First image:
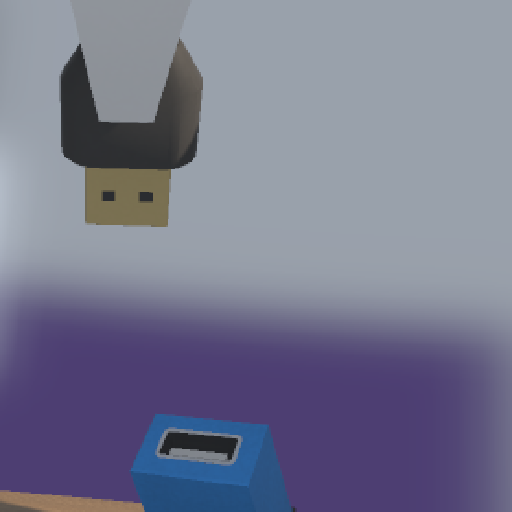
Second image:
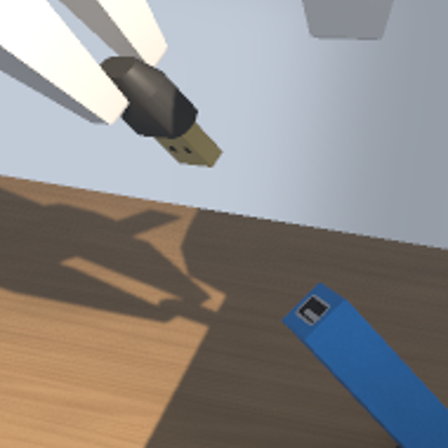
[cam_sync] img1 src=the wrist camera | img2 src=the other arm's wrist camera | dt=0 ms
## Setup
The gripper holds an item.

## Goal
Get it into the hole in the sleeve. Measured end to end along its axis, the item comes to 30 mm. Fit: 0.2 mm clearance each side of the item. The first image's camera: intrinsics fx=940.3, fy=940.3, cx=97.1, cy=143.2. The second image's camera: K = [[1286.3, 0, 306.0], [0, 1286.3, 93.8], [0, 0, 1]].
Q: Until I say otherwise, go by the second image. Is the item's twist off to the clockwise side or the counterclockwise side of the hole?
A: counterclockwise

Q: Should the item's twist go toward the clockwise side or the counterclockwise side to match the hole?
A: clockwise

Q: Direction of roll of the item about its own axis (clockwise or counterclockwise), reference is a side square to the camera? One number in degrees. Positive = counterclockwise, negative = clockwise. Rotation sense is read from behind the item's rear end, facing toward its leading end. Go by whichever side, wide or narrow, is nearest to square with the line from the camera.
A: 24

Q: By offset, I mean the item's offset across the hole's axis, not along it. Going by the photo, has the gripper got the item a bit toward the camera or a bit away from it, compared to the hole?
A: A bit away from the camera, 2.8 mm.

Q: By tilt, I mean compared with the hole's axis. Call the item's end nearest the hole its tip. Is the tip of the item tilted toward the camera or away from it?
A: away

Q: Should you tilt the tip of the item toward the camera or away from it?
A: toward
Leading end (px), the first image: [126, 216]
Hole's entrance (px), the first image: [198, 446]
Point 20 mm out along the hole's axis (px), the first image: [168, 353]
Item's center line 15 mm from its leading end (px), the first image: [129, 133]
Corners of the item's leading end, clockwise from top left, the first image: [86, 204], [167, 207], [167, 227], [85, 224]
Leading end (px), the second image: [201, 158]
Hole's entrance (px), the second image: [312, 309]
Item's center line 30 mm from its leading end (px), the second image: [115, 67]
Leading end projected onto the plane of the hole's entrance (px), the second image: [324, 292]
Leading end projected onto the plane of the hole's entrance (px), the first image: [193, 422]

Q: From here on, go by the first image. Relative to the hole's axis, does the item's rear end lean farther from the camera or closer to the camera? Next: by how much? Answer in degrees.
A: Closer, 12°

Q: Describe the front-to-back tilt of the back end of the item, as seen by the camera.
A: Leaning toward the camera
